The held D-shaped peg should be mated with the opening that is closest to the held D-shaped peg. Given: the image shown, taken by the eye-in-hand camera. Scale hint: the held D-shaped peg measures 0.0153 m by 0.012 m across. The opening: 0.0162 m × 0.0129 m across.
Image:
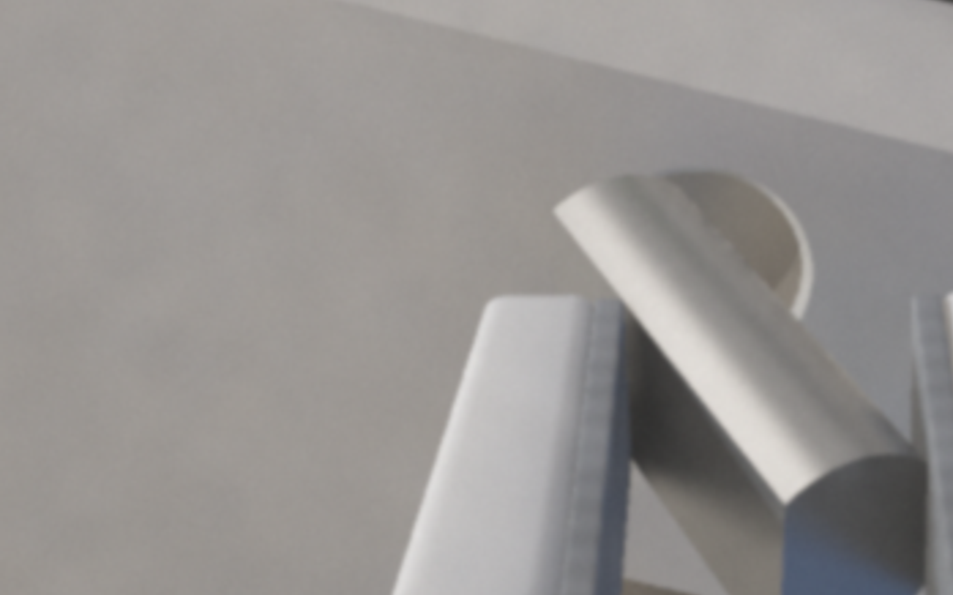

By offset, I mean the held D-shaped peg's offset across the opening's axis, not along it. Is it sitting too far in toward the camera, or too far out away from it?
Too far in toward the camera
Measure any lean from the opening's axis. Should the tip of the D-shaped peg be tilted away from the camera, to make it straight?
Yes
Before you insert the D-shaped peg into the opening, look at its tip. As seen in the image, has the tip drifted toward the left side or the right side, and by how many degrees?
The left side, 31.3 degrees
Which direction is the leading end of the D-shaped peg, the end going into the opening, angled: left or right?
left
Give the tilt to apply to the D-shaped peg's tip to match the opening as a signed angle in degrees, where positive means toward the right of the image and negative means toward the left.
+31.3°
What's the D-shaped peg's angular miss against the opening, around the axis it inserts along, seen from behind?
15.4 degrees counterclockwise
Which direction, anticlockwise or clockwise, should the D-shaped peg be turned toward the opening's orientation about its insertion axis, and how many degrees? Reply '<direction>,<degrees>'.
clockwise,15.4
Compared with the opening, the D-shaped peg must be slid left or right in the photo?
Right
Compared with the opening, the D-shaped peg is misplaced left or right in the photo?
Left
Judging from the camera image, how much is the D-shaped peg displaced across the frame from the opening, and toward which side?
7 mm toward the left
